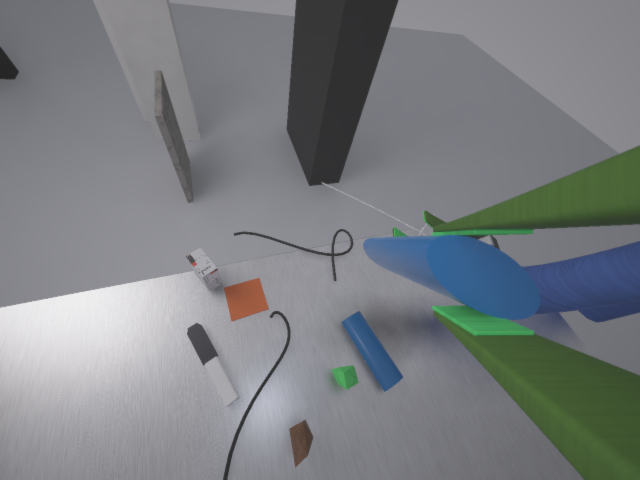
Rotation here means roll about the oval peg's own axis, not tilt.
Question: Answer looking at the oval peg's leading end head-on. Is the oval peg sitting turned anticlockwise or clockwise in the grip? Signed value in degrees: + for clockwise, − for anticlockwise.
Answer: -31.2
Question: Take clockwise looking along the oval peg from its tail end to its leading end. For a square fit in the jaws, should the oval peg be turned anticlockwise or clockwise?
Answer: anticlockwise
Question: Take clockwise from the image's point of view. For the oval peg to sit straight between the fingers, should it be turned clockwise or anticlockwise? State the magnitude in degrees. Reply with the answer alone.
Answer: anticlockwise, 31.2°
